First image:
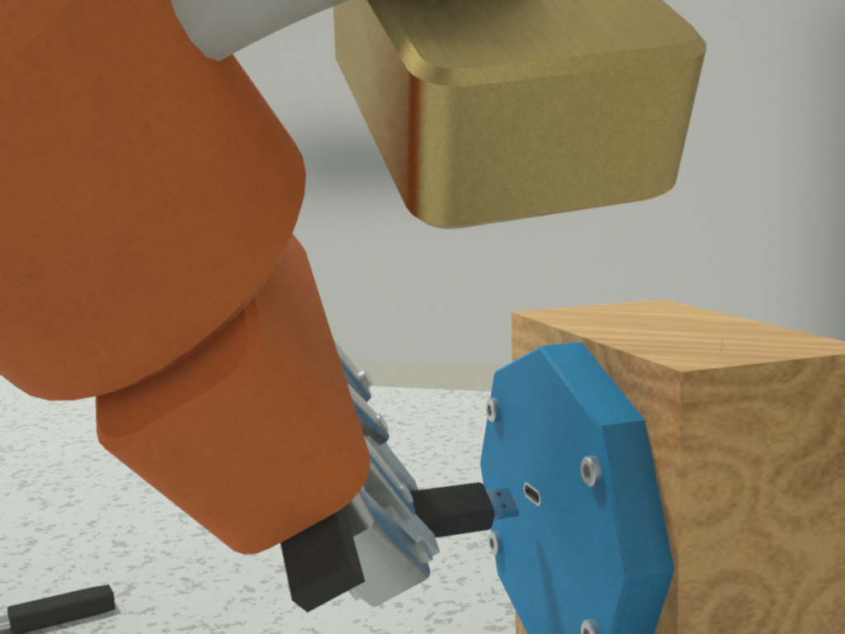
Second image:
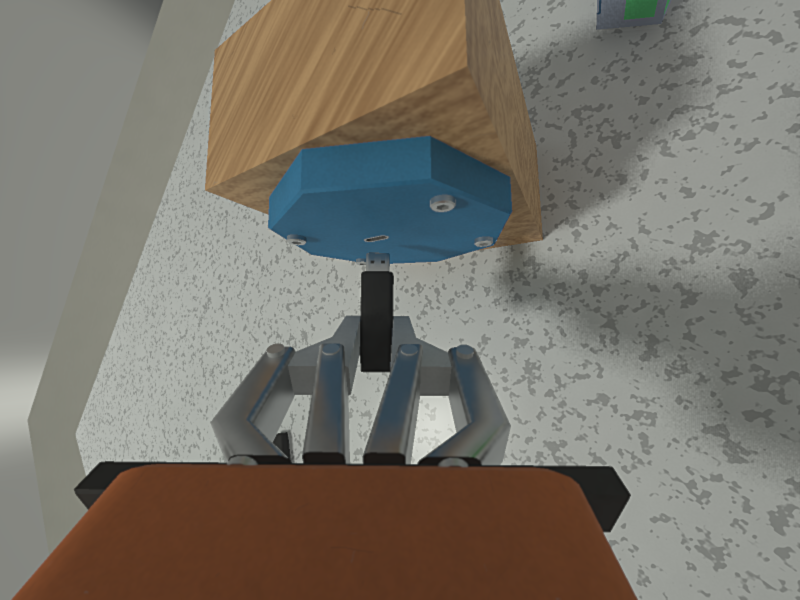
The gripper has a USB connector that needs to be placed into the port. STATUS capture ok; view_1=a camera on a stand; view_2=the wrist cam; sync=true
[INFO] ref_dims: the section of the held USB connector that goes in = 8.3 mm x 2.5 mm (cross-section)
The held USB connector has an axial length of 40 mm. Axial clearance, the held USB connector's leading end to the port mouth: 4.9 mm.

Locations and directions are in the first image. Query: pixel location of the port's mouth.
(532, 493)
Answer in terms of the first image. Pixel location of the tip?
(513, 501)
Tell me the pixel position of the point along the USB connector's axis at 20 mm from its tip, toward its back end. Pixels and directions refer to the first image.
(434, 512)
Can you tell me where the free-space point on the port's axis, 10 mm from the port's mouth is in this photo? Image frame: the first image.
(494, 499)
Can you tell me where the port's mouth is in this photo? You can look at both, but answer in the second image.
(376, 238)
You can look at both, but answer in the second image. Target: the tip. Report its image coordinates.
(378, 253)
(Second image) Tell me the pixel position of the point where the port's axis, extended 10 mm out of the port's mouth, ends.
(376, 266)
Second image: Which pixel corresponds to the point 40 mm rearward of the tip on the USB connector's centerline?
(376, 369)
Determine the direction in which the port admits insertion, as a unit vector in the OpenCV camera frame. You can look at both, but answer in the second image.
[-0.01, -0.99, 0.12]
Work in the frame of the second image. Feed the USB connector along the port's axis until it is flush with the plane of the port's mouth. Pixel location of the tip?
(378, 239)
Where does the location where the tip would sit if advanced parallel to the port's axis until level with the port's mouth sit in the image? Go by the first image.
(531, 499)
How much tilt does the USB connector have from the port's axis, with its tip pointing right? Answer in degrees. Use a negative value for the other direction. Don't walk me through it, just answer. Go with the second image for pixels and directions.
1
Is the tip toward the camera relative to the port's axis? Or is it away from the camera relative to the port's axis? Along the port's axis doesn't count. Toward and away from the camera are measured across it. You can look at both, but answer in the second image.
Away
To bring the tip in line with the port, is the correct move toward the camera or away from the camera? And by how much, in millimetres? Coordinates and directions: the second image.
Toward, 1.2 mm
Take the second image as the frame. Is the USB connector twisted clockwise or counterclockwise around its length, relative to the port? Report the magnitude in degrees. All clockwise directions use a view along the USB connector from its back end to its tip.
Clockwise, 30 deg
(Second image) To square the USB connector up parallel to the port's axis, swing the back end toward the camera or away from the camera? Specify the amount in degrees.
0 deg
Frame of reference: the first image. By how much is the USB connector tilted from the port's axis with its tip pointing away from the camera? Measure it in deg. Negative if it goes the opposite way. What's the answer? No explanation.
-1
